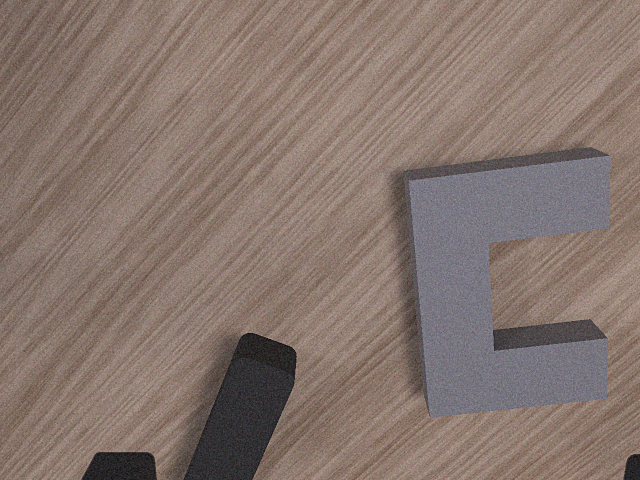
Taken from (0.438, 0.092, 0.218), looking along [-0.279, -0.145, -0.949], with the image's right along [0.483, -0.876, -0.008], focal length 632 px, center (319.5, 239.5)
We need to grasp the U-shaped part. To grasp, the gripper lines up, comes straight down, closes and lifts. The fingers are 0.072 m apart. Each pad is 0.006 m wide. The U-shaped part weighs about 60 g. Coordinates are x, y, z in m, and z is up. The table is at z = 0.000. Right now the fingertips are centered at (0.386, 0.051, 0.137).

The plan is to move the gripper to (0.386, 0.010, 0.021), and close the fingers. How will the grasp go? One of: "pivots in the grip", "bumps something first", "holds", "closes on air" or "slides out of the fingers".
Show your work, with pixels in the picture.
Open fingertips: (357, 294) and (570, 295)
Their height above the table: 0.021 m
Way in: clear.
Between the pads: nothing. They close 0.005 m short of it.
Answer: closes on air
